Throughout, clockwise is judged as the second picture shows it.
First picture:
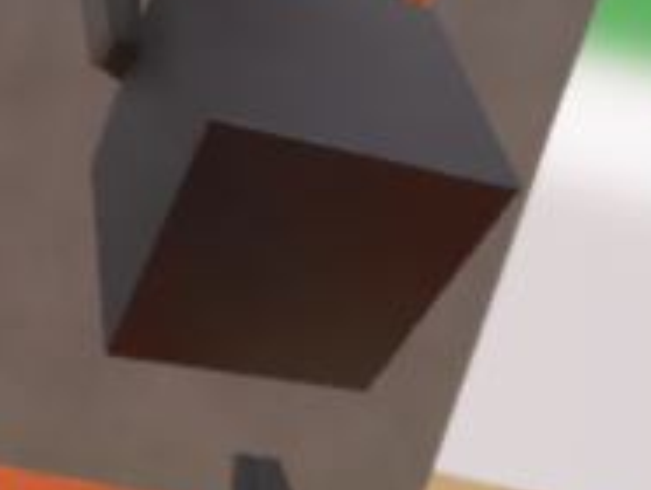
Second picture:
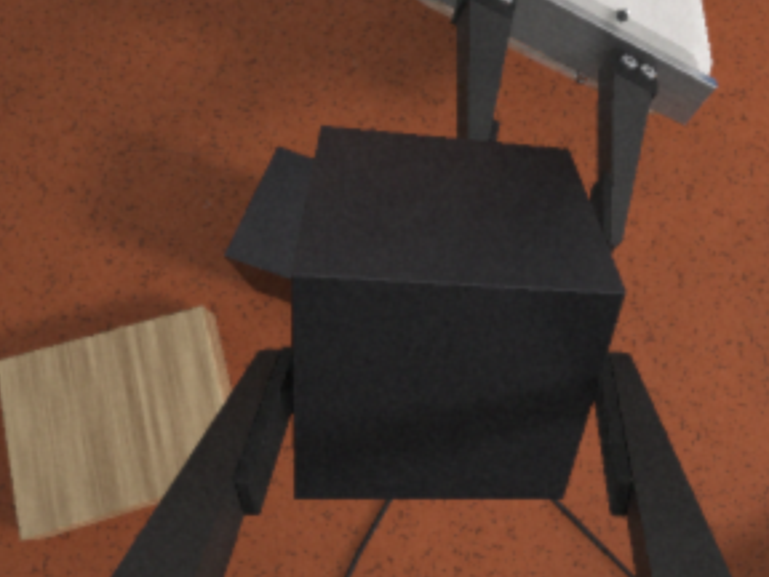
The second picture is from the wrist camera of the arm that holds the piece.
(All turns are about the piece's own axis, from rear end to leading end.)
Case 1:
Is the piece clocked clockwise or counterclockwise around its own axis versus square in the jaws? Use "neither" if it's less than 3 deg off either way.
Clockwise
